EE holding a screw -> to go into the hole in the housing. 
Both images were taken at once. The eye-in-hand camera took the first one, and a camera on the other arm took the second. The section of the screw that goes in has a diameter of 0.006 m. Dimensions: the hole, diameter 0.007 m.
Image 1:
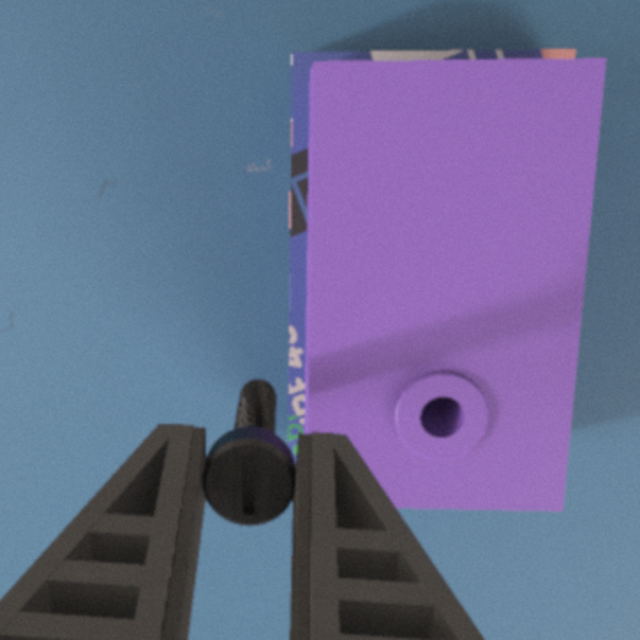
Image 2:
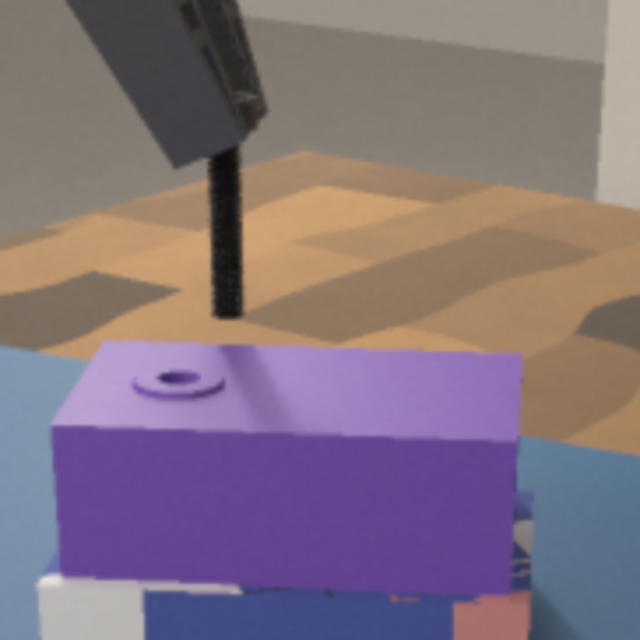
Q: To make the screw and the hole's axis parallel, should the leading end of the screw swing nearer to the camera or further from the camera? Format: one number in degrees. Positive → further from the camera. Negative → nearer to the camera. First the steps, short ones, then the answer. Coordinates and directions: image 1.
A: Leading end at [258, 395]
30 mm back along its center line: [250, 465]
If it were straight, that would be at [250, 465]
The difference has a component of 0.0 px further from the camera
At about 7.44 px/mm, that's 0.0 / 7.44 = 0.0 mm
Its back end leans asin(0.0 / 30) = 0° that way
Answer: 0
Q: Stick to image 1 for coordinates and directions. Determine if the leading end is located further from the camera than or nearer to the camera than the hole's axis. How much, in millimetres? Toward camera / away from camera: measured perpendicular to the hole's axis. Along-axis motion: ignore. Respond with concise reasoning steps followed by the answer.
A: Image 1: leading end at [258, 395], hole at [442, 417]
Image 2: leading end at [227, 315], hole at [178, 377]
Let g be the gap along the axis, d the offset away from image 1's camera, and s the offset to the right in image 1
s ≈ -27.6 mm
In image 1 it looks -15.7 mm out along the axis: 0.35 g + 0.9 d + 0.25 s = -15.7
In image 2 it looks 10.3 mm out along the axis: 0.95 g - 0.02 d - 0.32 s = 10.3
Solving: g = 1.3 mm, d = -10.3 mm
Answer: nearer, 10.3 mm
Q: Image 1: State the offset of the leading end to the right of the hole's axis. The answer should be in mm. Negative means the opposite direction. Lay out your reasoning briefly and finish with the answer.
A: Leading end at [258, 395], hole at [442, 417]
Gap along the axis ≈ 1.5 mm
Pushed straight in, it lands at [258, 393]
Its miss has a component of 174.1 px to the left
Scale that way ≈ 6.3 px/mm
Offset = 174.1 / 6.3 = 27.6 mm
Answer: -27.6
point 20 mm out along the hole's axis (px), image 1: [466, 463]
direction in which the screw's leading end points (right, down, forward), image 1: [0.06, -0.26, 0.96]
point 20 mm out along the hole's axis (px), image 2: [174, 252]
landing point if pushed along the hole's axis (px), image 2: [228, 323]
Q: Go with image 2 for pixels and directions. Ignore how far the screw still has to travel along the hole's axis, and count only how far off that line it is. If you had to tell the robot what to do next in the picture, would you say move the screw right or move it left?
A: I'd say move it left.
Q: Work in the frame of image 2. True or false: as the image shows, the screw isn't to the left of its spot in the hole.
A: True
